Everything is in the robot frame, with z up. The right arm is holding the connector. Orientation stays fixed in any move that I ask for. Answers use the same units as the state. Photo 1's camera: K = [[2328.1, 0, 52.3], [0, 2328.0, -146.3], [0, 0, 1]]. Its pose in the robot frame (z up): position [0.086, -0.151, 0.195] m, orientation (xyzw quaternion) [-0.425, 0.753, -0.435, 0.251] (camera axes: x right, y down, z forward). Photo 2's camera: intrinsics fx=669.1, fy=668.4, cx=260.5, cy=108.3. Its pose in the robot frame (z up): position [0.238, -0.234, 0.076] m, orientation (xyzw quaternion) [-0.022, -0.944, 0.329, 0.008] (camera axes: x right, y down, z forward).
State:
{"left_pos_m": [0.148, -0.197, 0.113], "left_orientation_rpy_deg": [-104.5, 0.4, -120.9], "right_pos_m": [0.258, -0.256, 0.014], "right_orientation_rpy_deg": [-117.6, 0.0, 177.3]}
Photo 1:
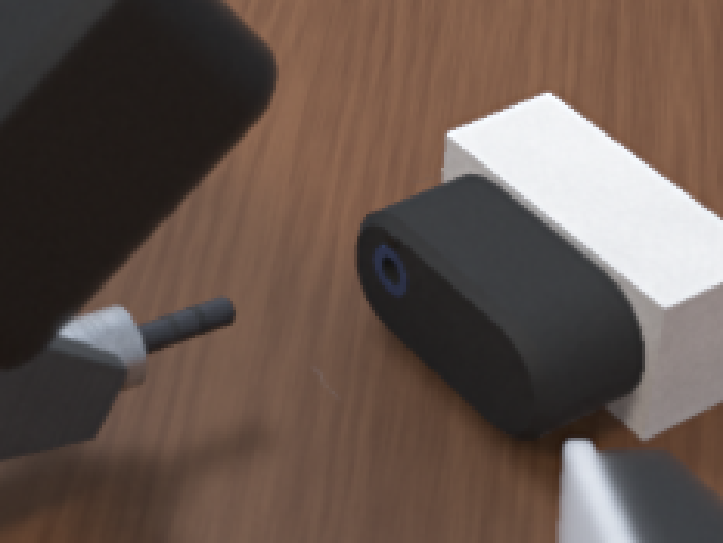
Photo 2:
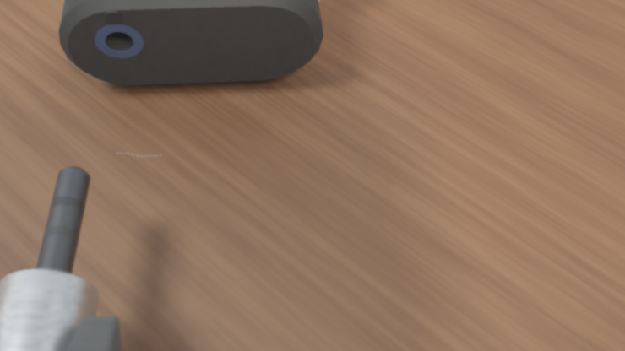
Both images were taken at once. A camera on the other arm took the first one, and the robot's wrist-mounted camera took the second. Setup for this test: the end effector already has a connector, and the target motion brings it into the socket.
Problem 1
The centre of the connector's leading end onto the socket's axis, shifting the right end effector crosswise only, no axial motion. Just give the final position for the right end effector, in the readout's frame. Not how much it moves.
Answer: [0.255, -0.256, 0.012]
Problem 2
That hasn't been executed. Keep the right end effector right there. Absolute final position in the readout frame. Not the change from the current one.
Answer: [0.258, -0.256, 0.014]
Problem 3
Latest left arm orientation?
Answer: [-104.5, 0.4, -120.9]
